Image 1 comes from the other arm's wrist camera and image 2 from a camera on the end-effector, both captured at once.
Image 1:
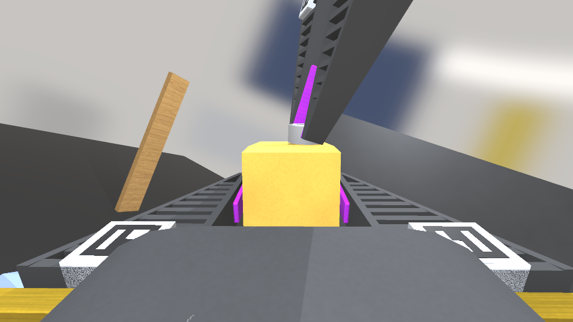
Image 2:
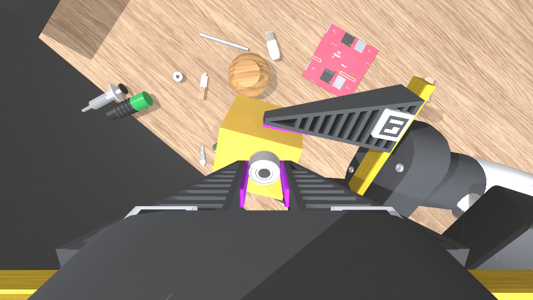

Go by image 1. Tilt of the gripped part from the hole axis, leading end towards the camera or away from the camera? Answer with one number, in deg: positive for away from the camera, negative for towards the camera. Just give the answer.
+5
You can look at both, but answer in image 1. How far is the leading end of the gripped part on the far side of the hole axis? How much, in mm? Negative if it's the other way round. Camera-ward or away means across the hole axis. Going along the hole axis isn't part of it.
0
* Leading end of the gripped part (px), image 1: (305, 142)
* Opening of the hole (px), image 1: (305, 144)
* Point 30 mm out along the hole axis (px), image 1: (306, 77)
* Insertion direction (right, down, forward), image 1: [0.00, 0.99, 0.12]
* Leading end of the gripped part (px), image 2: (264, 163)
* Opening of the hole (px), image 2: (264, 162)
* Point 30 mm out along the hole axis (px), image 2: (257, 203)
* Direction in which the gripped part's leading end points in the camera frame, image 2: [0.01, -0.56, 0.83]
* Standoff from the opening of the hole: 1 mm
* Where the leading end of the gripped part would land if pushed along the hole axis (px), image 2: (264, 162)
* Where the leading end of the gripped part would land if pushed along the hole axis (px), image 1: (305, 144)
